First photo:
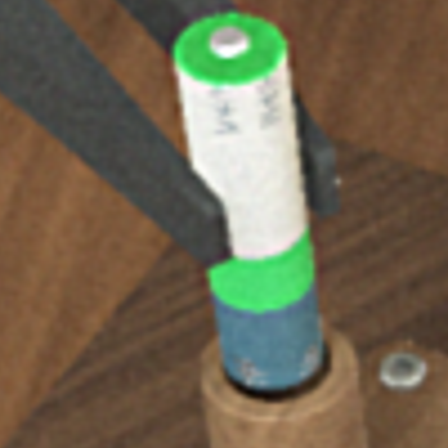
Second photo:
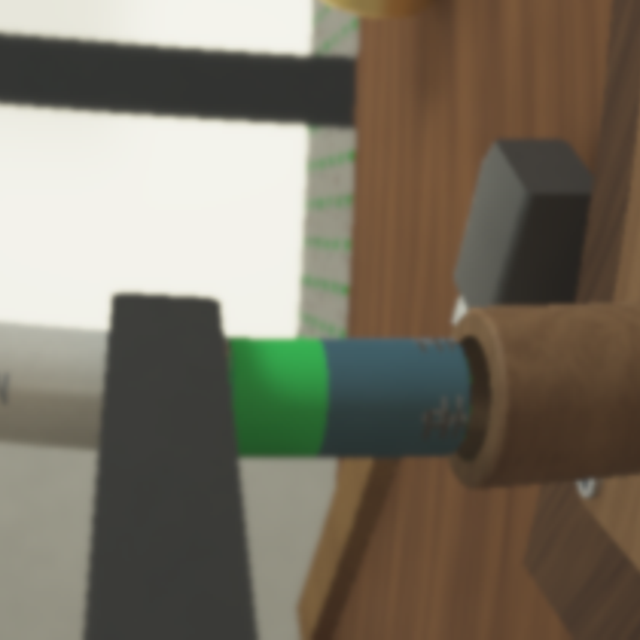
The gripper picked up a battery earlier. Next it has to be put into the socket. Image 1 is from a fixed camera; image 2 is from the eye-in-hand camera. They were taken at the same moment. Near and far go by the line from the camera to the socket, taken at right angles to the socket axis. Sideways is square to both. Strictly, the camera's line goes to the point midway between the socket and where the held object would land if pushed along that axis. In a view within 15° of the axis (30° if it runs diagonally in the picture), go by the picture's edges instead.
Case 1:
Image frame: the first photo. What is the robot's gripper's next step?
It's lined up and straight, so slide it straight in.
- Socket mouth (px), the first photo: (277, 363)
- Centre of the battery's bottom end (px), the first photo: (273, 354)
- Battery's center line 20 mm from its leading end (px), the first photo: (254, 221)
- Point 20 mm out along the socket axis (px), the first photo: (258, 230)
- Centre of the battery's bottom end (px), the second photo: (452, 396)
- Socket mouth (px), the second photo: (467, 398)
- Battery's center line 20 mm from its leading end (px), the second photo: (222, 396)
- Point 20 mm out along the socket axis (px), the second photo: (239, 399)
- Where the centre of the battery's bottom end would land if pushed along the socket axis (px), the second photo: (469, 396)
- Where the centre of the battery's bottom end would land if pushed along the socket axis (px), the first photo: (274, 364)
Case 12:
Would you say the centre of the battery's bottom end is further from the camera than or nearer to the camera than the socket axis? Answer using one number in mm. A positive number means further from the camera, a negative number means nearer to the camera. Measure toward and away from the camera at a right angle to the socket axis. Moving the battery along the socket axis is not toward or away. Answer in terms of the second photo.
-0.3
